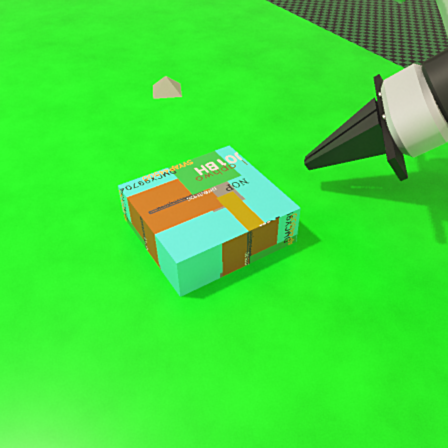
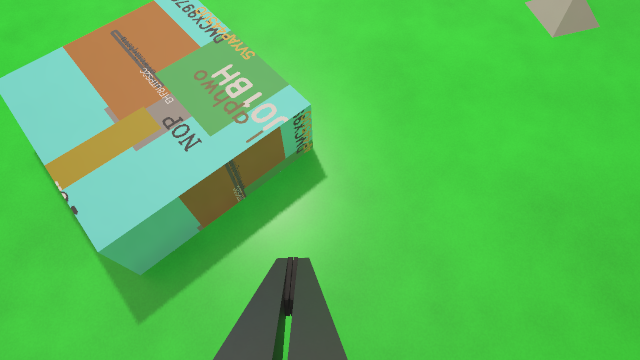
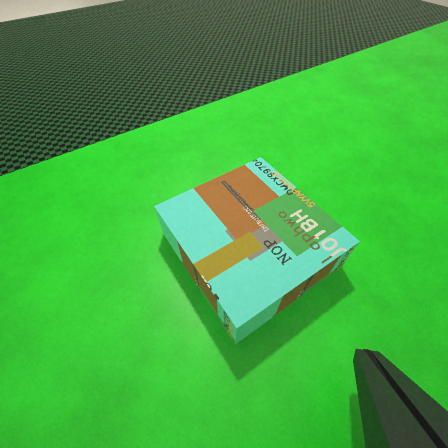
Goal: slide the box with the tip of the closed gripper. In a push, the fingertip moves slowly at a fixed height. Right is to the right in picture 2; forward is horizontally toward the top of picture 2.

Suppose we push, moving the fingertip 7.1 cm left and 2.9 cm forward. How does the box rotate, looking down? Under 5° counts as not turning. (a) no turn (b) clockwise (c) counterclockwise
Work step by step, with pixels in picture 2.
The push goes from (293, 264) to (118, 193).
In picture 2, it goes mostly left.
The center of mass is at (163, 116). Projected to the push's height, it's at (155, 104).
The push's line passes below the center of mass.
Pushing left, below the center of mass, turns it clockwise.
Answer: b
